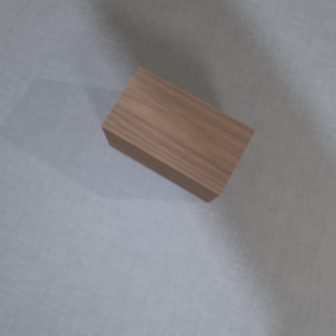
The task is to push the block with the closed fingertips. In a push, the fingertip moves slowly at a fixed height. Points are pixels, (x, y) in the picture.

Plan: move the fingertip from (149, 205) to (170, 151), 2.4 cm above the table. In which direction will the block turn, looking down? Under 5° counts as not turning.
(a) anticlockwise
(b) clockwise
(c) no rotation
c
